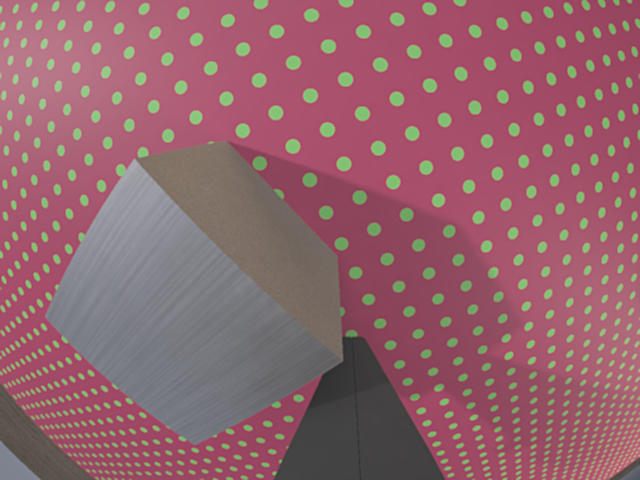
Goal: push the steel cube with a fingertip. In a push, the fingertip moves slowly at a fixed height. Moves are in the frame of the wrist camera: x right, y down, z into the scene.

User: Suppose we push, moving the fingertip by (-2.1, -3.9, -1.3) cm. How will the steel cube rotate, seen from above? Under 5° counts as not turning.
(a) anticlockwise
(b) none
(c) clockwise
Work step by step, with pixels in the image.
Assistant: The push goes from (351, 341) to (290, 236).
In the image, it goes mostly up.
The center of mass is at (203, 285). Projected to the push's height, it's at (216, 266).
The push's line passes right of the center of mass.
Pushing up, right of the center of mass, turns it counterclockwise.
Answer: a

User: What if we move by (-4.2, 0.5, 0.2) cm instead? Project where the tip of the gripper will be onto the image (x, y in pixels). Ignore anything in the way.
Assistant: (240, 351)

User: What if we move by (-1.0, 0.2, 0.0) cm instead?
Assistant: (324, 347)

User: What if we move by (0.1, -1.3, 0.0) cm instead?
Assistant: (355, 308)
